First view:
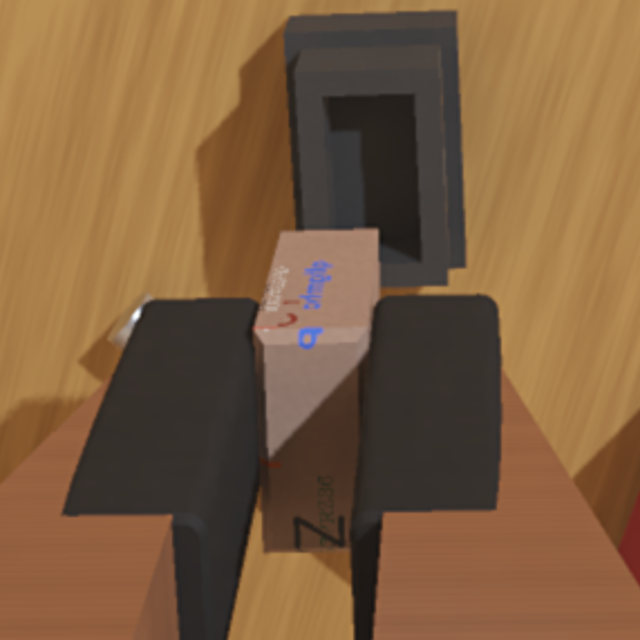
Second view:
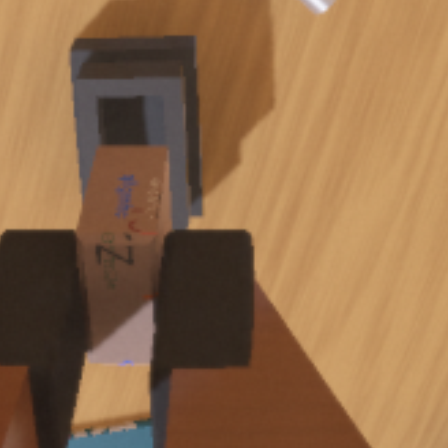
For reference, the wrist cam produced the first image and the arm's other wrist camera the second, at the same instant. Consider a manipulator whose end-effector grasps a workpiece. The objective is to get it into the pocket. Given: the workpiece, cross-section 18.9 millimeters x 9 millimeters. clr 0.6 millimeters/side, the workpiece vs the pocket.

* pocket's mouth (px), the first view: (372, 180)
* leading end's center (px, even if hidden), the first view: (333, 323)
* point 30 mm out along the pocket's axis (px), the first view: (354, 318)
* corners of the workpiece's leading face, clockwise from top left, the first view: (291, 236), (369, 235), (374, 408), (298, 410)
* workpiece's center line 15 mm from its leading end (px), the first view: (321, 400)
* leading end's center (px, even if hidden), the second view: (137, 205)
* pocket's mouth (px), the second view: (133, 156)
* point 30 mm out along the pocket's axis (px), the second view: (115, 250)
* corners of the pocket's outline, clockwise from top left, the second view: (96, 97), (162, 95), (169, 213), (105, 214)
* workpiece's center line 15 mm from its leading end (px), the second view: (126, 269)
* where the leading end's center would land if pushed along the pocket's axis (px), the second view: (148, 134)
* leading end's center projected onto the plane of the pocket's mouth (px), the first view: (351, 211)
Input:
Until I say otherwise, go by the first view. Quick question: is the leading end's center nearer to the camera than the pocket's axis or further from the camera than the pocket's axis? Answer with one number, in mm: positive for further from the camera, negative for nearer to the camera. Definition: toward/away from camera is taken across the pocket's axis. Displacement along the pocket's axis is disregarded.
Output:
+4.0
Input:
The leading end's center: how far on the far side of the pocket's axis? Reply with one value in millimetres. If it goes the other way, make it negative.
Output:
+4.0
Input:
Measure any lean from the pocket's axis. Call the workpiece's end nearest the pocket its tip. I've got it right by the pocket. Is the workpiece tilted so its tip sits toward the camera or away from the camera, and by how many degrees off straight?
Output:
Tip away from the camera, 5°
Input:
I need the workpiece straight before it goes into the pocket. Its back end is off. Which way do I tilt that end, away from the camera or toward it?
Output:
Away from the camera.
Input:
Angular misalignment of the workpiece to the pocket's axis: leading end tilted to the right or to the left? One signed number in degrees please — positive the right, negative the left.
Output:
0
